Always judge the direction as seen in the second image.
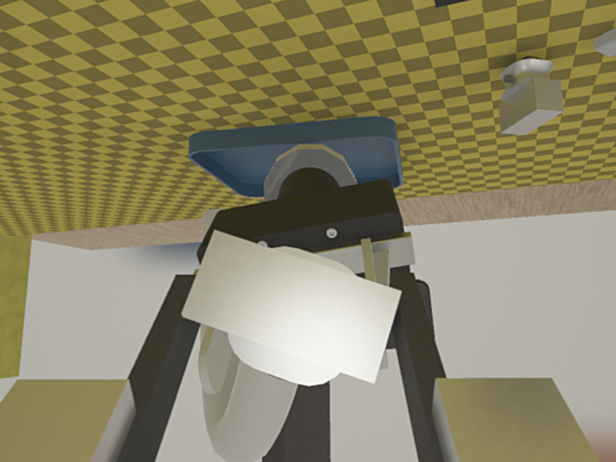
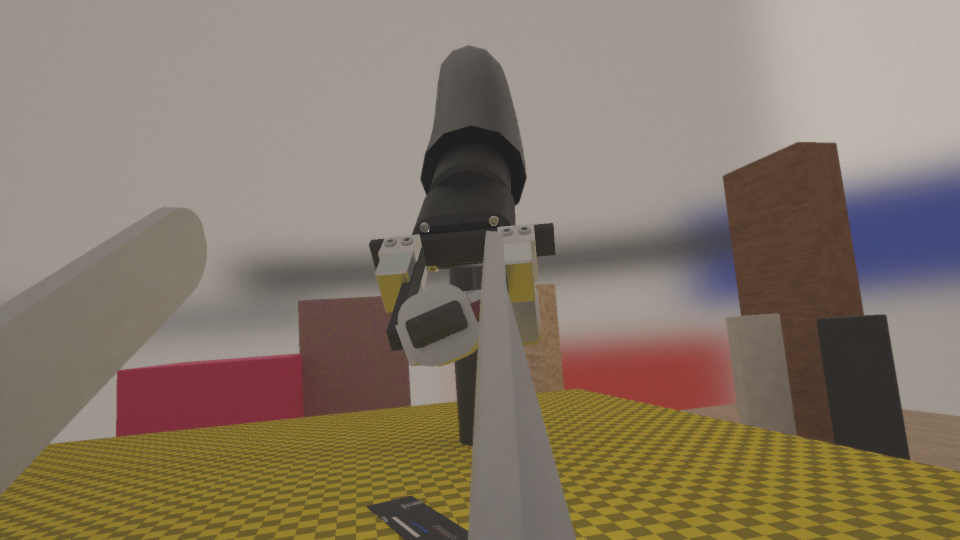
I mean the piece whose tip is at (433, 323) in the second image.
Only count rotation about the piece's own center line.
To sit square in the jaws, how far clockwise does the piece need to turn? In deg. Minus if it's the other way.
+19
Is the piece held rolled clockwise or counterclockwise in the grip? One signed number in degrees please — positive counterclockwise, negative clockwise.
+19
